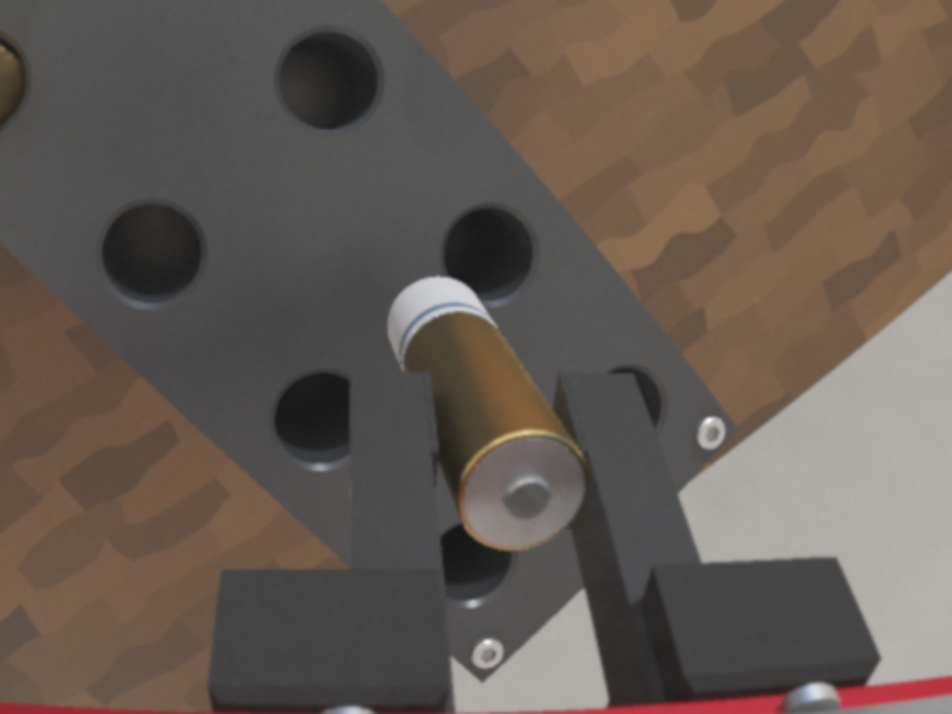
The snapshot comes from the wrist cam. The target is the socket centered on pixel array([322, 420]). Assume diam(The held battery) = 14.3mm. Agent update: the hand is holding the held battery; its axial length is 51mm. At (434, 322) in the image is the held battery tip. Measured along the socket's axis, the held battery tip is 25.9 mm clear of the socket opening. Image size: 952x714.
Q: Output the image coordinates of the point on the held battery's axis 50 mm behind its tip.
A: (525, 494)
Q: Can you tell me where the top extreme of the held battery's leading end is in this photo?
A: (437, 276)
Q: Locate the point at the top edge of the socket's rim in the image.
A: (322, 374)
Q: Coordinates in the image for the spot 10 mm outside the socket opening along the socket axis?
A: (332, 436)
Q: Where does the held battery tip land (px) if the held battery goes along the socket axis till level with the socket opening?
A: (394, 296)
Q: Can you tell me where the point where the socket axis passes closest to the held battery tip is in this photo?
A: (350, 466)
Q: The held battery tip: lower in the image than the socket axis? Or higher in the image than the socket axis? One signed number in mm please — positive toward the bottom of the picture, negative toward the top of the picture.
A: -21.7
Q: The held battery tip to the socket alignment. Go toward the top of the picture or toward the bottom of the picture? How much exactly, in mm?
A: Down, 21.7 mm
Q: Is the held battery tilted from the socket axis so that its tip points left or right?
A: Right
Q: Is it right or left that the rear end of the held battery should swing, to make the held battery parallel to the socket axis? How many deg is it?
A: Right, 4°
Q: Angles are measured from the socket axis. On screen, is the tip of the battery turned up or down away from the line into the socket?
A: up
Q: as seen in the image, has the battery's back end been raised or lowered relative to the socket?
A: it's been lowered.
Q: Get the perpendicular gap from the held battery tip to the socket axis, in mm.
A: 25.1 mm
